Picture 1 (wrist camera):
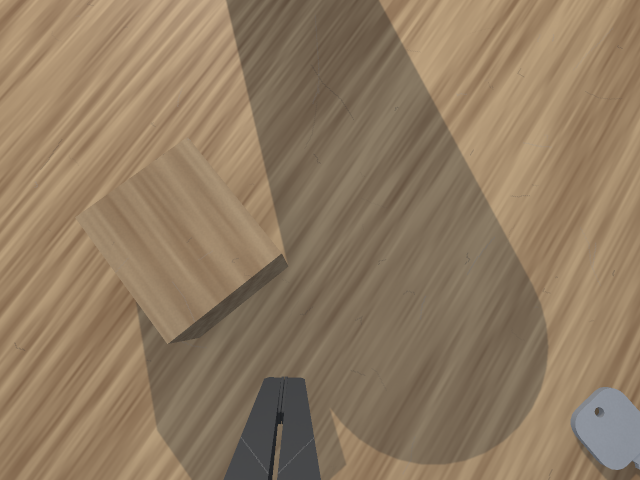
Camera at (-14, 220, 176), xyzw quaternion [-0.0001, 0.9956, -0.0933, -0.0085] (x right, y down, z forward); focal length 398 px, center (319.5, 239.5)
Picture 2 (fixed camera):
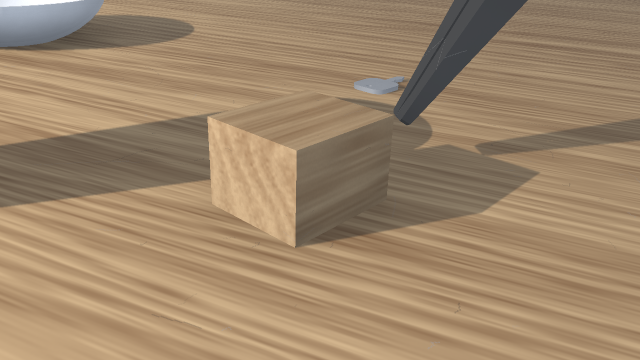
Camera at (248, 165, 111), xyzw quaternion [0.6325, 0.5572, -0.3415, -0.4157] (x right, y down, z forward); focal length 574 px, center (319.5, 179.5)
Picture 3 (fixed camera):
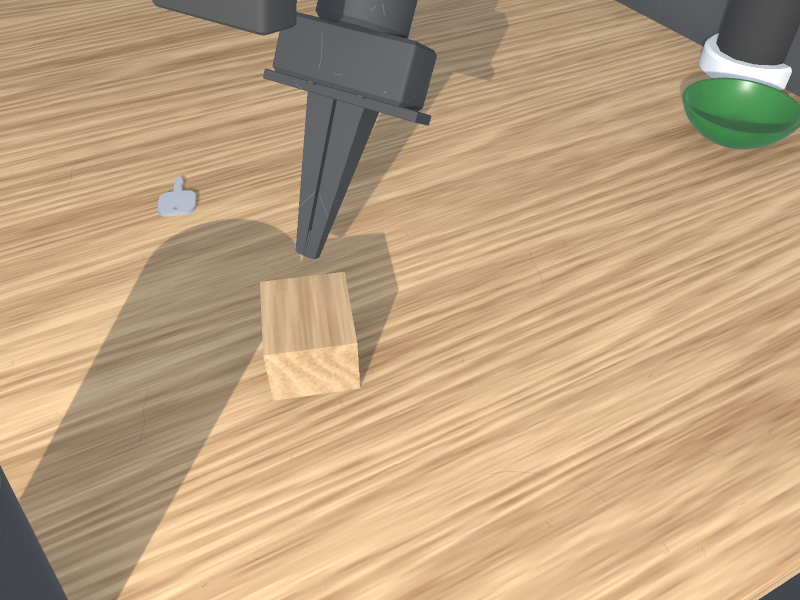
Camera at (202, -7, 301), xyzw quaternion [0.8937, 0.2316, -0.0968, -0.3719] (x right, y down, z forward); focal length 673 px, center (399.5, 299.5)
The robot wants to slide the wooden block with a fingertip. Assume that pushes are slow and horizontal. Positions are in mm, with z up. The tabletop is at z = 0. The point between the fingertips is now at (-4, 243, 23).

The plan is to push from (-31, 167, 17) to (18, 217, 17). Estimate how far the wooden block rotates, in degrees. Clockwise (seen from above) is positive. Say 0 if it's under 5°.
46
